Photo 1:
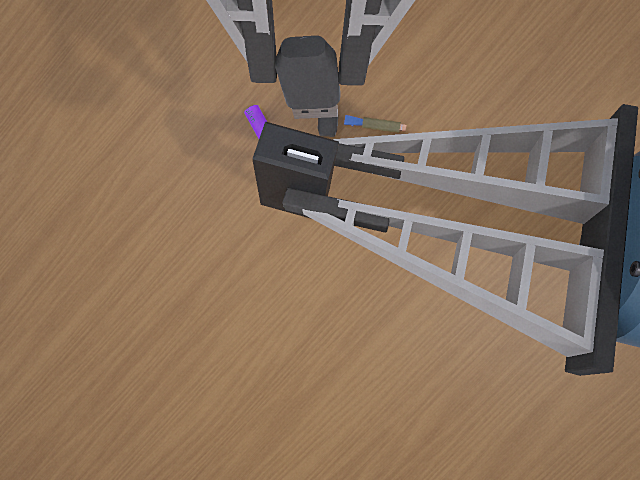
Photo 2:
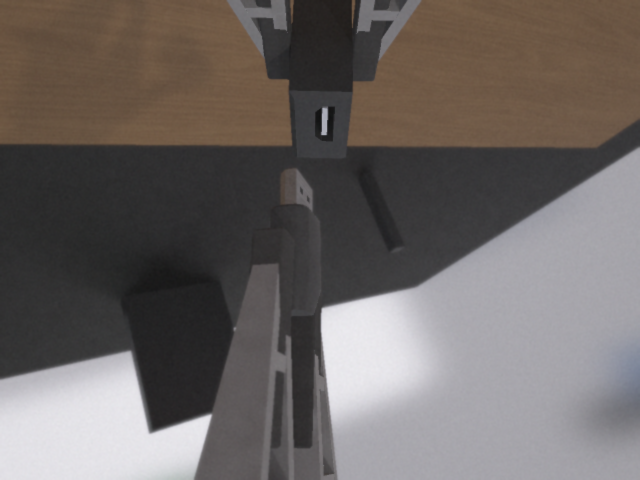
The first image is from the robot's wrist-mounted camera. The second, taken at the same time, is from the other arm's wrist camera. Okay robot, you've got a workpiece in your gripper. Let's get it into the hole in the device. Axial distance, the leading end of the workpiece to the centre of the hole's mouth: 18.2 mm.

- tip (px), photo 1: (316, 112)
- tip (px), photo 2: (296, 179)
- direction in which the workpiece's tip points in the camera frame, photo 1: [0.10, 0.28, 0.95]
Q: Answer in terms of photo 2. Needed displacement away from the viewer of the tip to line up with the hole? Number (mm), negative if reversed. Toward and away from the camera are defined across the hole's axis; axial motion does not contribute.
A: +2.0
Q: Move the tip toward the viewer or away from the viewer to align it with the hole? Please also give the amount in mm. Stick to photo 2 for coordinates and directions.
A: away, 2.0 mm
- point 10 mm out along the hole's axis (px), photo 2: (324, 156)
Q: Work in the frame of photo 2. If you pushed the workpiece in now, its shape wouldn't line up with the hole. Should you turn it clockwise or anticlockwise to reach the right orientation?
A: Turn it clockwise.
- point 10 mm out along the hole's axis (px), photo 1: (303, 140)
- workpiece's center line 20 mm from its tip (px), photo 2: (295, 260)
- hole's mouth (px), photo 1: (303, 153)
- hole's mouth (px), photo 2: (324, 124)
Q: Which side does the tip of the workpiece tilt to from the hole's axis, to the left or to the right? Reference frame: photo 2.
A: left
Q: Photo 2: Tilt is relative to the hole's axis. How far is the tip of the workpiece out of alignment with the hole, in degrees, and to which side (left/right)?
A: 2 degrees, left
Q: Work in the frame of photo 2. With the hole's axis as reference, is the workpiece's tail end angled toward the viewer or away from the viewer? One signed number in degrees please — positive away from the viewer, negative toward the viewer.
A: +9
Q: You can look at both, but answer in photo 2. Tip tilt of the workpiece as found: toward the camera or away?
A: As found, the tip is tilted 9° toward the camera.
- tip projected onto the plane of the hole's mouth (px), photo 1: (313, 138)
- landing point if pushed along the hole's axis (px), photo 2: (298, 119)
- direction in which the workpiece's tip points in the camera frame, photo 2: [-0.01, -0.96, 0.27]
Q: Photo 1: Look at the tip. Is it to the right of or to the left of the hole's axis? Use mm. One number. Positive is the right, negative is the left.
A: +3.5
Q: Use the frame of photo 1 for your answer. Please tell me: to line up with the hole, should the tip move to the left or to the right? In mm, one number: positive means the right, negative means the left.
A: -3.5
